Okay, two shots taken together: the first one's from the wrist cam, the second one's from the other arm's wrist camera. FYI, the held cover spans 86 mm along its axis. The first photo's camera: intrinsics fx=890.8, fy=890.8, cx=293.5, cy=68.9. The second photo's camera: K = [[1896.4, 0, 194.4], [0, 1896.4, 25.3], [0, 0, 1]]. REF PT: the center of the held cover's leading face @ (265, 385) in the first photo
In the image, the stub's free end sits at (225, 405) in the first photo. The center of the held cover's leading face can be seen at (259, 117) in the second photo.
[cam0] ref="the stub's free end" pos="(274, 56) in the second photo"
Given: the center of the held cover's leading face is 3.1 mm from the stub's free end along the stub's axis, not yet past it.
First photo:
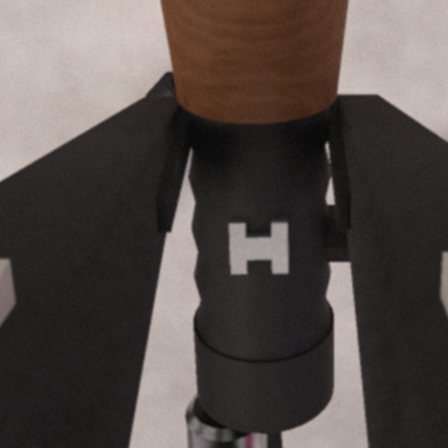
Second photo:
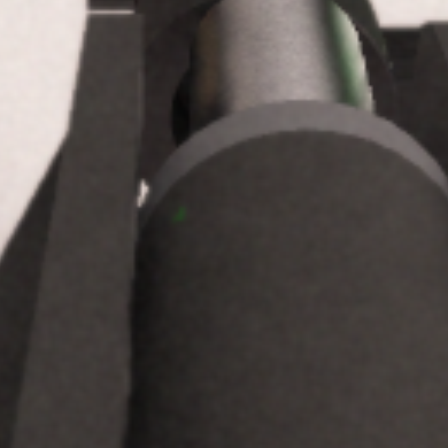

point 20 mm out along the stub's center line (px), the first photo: (220, 296)
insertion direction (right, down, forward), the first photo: [0.01, 0.94, 0.34]
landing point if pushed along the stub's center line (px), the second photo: (261, 134)
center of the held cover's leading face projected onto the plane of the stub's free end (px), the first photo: (266, 401)
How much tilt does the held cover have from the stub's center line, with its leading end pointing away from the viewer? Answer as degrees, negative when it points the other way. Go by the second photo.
0
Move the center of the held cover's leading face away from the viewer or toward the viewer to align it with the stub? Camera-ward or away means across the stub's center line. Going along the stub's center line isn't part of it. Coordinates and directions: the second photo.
toward
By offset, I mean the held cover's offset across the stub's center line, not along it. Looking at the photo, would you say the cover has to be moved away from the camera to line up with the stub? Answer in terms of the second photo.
No
